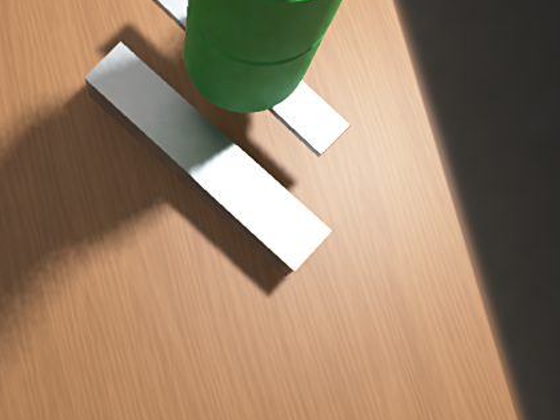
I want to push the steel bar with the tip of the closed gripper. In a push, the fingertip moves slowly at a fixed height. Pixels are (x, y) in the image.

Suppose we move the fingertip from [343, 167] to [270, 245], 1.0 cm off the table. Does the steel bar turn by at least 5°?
Yes.
